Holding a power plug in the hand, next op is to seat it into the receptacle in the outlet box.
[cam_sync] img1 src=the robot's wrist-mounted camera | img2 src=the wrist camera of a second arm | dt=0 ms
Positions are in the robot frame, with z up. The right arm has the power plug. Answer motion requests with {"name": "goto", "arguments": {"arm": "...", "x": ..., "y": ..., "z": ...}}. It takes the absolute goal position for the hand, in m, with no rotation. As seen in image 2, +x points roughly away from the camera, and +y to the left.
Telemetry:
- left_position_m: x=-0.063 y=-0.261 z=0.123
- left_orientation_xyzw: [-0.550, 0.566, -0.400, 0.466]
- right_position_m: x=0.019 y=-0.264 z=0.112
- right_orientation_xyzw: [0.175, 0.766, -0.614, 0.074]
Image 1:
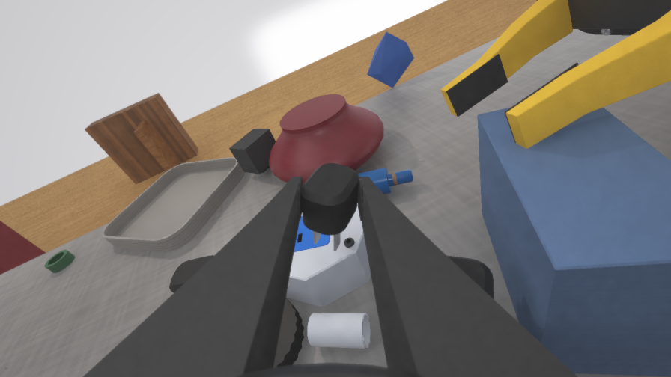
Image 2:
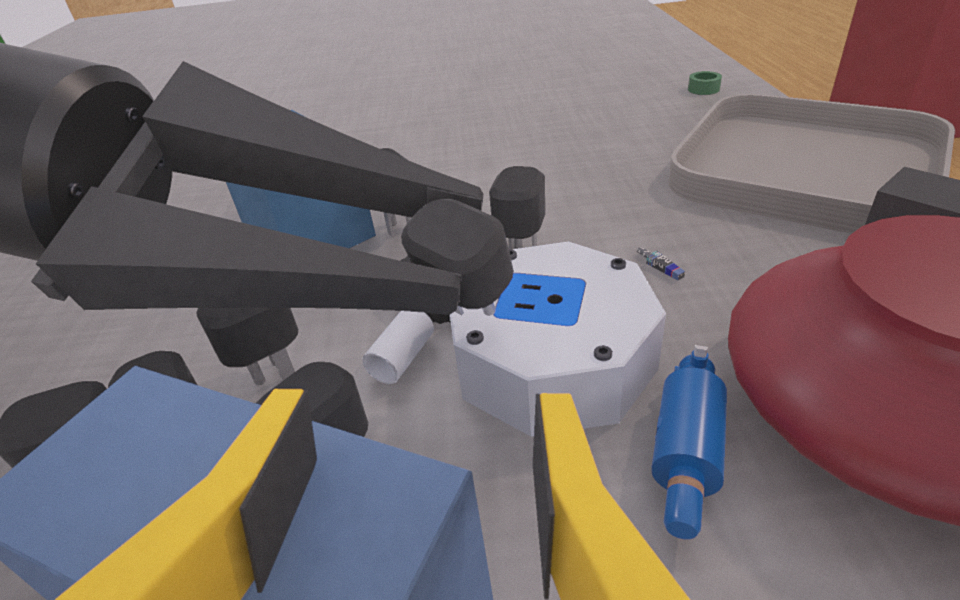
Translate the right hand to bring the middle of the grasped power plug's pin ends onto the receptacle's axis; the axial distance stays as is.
{"name": "goto", "arguments": {"arm": "right", "x": 0.034, "y": -0.288, "z": 0.112}}
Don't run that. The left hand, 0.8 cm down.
{"name": "goto", "arguments": {"arm": "left", "x": -0.063, "y": -0.261, "z": 0.115}}
